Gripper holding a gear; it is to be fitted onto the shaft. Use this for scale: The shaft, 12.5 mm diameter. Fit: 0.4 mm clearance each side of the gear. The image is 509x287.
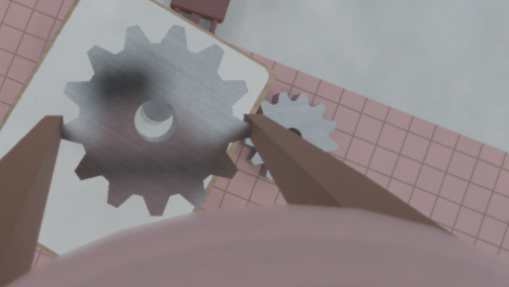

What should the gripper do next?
Tilt the gear's top 7° toward the top of the picture, pivoting on its lower end. Move the gear 3 mm right and 6 mm toward the top of the picture. Then push it straight on.
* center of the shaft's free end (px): (158, 105)
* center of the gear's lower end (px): (153, 117)
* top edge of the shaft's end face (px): (158, 88)
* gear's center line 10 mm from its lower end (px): (154, 119)
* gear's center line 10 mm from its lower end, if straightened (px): (155, 115)
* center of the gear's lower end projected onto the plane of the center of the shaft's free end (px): (150, 120)
